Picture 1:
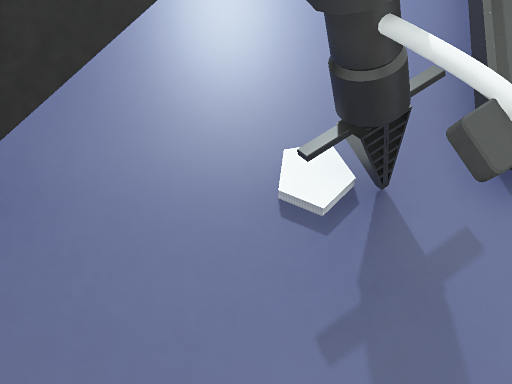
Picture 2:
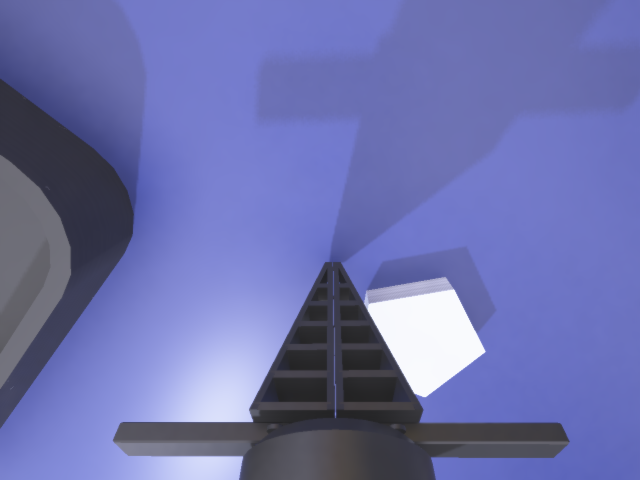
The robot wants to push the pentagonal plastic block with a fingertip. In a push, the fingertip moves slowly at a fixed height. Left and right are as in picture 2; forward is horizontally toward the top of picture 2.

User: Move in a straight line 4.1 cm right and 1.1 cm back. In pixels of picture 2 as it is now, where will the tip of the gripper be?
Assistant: [417, 289]

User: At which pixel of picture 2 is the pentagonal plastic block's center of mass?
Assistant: [414, 336]

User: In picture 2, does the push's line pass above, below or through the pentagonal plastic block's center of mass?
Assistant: Above it

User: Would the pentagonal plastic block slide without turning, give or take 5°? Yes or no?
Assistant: No
